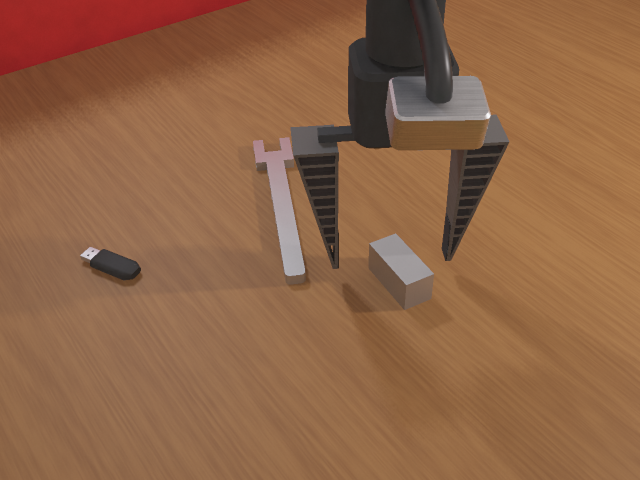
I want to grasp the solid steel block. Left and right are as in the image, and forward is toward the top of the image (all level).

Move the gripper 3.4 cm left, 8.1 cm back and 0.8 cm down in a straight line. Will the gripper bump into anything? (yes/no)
yes
